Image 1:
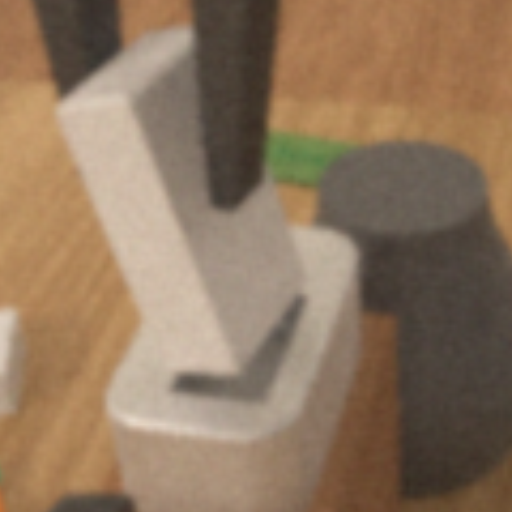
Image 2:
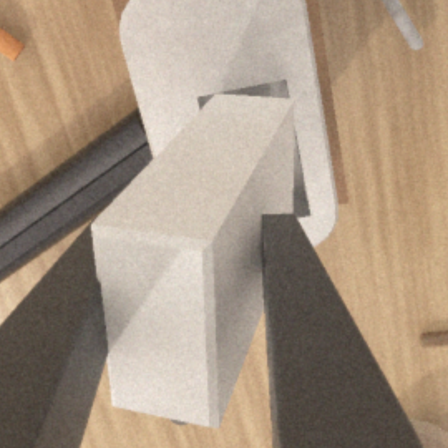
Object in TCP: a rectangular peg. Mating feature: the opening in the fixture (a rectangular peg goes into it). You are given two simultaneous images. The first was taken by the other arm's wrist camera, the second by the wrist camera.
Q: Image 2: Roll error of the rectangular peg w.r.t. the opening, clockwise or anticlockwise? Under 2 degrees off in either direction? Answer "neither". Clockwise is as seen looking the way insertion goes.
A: clockwise
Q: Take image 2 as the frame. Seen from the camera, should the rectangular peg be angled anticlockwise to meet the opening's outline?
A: Yes
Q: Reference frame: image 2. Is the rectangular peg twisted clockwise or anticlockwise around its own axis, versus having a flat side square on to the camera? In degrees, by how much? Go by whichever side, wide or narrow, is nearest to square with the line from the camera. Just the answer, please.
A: 28 degrees anticlockwise
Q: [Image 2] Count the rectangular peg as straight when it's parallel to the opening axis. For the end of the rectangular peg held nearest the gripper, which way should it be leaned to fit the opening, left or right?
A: right
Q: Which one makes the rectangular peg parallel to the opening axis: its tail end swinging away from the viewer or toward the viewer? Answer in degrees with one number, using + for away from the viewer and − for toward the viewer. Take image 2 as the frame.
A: 2
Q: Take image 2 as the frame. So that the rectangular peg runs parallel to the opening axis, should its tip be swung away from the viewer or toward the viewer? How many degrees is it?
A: 2 degrees toward
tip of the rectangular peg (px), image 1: (240, 328)
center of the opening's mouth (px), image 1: (241, 342)
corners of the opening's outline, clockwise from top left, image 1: (220, 285), (309, 295), (265, 404), (168, 391)
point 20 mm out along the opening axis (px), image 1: (233, 269)
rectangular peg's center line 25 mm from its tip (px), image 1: (202, 232)
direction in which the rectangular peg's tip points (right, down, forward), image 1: [0.27, 0.81, 0.52]
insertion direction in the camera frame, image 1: [0.02, 0.76, 0.64]
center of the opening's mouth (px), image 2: (256, 158)
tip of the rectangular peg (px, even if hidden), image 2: (256, 162)
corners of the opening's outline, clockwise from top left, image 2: (196, 97), (286, 79), (311, 215), (229, 230)
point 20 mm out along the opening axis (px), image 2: (260, 197)
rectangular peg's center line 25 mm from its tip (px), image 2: (227, 211)
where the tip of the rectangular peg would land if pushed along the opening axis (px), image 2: (255, 157)
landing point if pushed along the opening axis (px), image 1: (242, 340)
